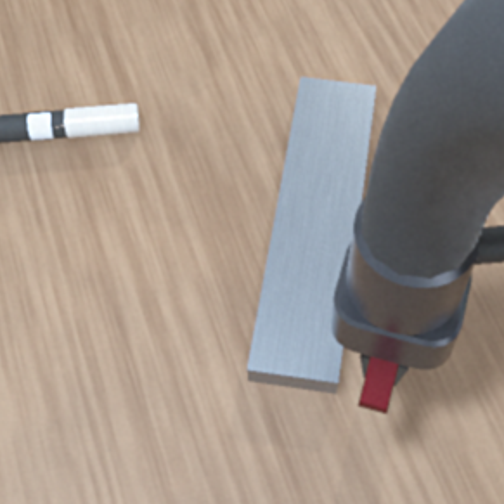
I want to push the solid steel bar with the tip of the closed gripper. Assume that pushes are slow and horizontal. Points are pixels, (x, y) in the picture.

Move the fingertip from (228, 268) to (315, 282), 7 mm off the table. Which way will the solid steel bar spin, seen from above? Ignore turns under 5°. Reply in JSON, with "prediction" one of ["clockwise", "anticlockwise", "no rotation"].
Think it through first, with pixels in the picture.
In the picture, it goes mostly right.
The center of mass is at (317, 222).
The push's line passes below the center of mass.
Pushing right, below the center of mass, turns it counterclockwise.
Answer: {"prediction": "anticlockwise"}
